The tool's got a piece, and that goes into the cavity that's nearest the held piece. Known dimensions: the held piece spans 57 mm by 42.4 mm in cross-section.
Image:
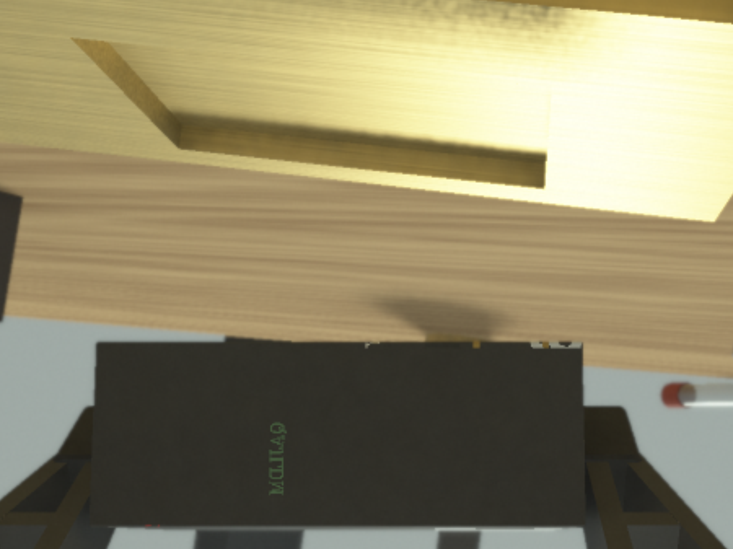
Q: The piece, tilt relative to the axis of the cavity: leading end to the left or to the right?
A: left
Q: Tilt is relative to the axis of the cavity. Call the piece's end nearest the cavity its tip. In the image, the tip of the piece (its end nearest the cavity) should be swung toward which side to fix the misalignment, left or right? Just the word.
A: right
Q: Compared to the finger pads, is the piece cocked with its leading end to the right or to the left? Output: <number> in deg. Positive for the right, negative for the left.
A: 0
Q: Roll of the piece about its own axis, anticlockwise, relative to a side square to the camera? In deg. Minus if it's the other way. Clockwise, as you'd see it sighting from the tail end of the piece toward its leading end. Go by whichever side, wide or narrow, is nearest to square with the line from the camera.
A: 4
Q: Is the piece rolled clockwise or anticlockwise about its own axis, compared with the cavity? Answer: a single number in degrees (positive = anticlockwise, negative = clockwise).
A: -4
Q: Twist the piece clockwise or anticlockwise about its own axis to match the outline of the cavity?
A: anticlockwise
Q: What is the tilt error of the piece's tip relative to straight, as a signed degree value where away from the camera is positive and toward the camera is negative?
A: +3°
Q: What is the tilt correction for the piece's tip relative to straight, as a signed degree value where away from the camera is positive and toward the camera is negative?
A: -3°
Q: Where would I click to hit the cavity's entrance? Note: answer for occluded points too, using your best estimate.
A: (336, 122)
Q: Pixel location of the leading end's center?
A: (352, 368)
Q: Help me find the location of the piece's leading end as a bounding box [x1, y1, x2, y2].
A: [95, 341, 582, 389]
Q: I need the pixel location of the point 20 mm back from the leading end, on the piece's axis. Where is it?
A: (351, 517)
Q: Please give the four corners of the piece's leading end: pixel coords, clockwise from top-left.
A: (95, 341), (582, 341), (548, 389), (178, 389)
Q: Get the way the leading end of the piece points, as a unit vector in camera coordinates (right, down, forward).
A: [0.00, -0.99, 0.12]
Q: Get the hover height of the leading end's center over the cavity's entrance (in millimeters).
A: 33 mm
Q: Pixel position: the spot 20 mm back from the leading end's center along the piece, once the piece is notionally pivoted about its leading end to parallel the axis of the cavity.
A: (332, 515)
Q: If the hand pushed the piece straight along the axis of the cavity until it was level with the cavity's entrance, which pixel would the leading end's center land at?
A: (385, 132)
